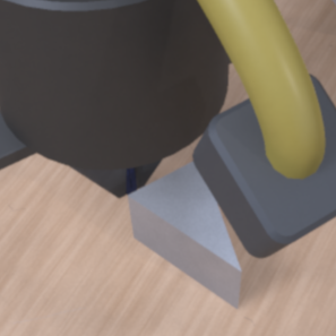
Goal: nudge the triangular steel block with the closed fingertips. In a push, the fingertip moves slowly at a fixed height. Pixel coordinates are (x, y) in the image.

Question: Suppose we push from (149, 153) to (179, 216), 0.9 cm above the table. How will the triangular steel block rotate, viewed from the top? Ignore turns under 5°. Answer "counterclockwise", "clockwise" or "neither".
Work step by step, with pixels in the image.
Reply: In the image, it goes mostly down.
The center of mass is at (189, 227). Projected to the push's height, it's at (189, 235).
The push's line passes through the center of mass.
Pushing down, through the center of mass, slides it with almost no turn.
Answer: neither
